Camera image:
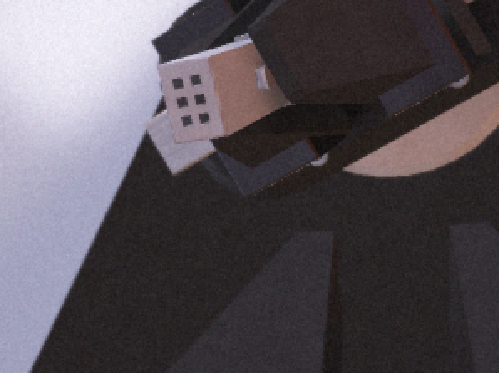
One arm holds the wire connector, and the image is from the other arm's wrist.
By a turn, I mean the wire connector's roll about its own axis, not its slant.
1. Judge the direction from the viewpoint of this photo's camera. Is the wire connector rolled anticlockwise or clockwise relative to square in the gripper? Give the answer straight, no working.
Clockwise

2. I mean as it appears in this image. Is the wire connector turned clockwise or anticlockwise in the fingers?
Clockwise

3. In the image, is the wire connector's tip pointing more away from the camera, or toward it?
Toward

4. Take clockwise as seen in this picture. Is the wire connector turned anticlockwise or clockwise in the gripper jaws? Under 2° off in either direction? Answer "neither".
Clockwise

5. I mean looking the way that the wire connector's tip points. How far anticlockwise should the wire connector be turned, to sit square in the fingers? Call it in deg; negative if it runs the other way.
-20
